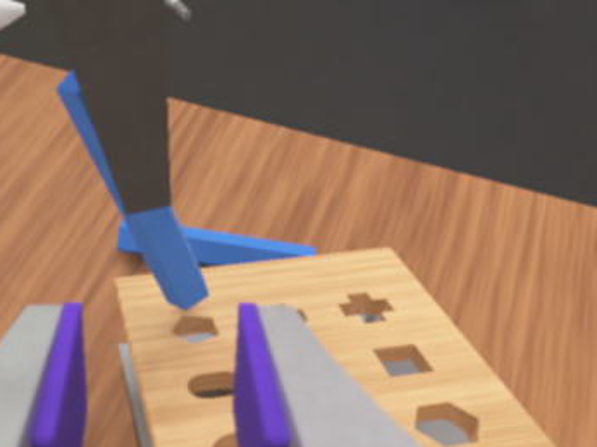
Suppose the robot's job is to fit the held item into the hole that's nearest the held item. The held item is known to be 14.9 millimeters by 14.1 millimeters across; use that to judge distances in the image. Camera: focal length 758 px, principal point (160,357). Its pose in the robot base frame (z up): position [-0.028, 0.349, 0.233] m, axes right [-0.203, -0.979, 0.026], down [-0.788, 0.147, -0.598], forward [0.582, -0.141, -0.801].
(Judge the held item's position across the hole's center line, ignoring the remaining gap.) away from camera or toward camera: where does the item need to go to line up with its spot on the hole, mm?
toward camera, 7 mm
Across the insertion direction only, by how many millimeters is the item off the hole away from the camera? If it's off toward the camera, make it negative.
+7 mm
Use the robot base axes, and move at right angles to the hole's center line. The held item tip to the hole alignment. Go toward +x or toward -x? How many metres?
0.007 m -x
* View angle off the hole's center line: 54 deg
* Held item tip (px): (189,294)
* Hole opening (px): (195,328)
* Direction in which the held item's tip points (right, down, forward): [0.37, 0.64, 0.67]
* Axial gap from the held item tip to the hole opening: 0.009 m
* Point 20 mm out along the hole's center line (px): (195,277)
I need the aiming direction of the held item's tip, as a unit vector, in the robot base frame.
[-0.19, -0.36, -0.91]
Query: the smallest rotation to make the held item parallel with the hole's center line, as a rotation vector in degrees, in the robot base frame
[21, 3, -6]
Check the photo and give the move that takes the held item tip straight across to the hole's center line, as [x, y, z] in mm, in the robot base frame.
[-6.8, -0.4, 1.8]
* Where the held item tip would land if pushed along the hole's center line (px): (189,316)
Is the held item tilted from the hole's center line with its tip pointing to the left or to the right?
Right
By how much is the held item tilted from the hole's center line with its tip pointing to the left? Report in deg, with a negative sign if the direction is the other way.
-20
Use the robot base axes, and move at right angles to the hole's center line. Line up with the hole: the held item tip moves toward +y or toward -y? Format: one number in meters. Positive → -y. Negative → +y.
0.000
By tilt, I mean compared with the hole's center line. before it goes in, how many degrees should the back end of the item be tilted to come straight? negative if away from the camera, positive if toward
-8°
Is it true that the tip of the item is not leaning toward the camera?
Yes
